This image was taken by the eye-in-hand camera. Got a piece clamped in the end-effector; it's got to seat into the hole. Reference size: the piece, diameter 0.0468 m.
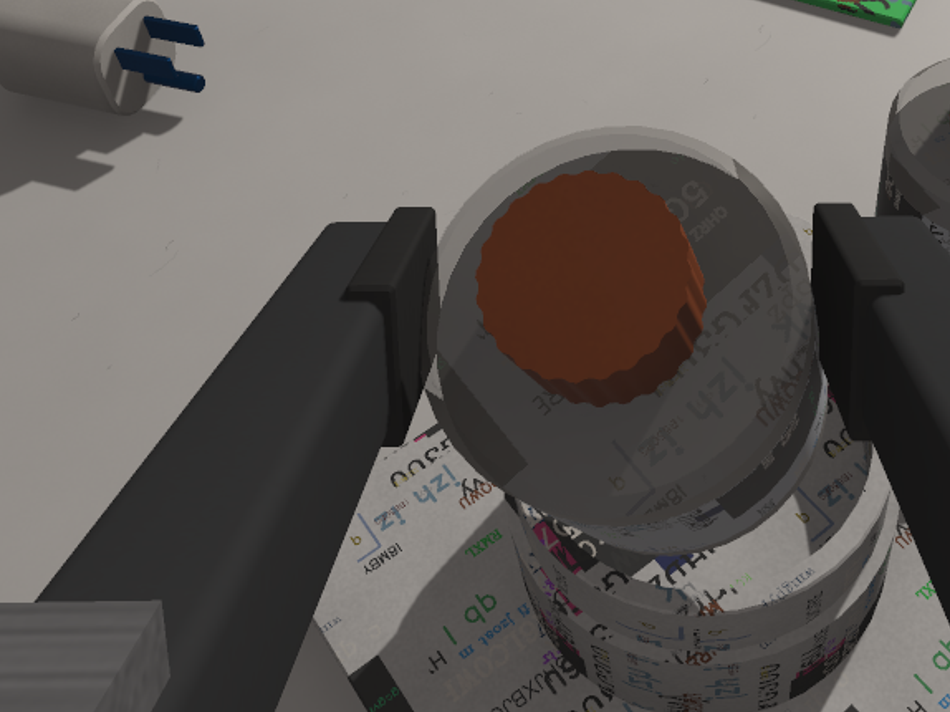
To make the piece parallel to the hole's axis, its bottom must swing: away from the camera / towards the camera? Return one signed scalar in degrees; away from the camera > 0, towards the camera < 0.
-20
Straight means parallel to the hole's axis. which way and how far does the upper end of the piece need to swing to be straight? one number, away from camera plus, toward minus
+20°
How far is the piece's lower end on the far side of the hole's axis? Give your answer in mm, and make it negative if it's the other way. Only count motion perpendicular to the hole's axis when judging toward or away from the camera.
-4
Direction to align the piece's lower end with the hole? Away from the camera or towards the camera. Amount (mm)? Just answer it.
Away, 4 mm
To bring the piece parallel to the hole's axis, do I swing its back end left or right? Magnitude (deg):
Right, 8 deg
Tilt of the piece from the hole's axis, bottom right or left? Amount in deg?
Right, 8 deg
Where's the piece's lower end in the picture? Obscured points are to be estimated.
(670, 392)
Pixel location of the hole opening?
(699, 423)
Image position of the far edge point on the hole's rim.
(692, 286)
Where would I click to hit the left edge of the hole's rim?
(528, 429)
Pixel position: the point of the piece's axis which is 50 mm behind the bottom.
(599, 296)
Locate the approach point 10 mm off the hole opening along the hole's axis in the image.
(698, 389)
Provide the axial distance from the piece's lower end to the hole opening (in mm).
16 mm
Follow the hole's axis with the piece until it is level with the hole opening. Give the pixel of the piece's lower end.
(673, 448)
